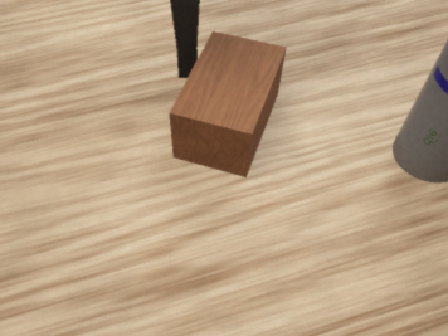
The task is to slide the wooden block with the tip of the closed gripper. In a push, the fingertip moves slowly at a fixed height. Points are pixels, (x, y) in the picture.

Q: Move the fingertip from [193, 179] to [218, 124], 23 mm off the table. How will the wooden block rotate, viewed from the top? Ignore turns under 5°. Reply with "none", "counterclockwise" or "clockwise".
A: none
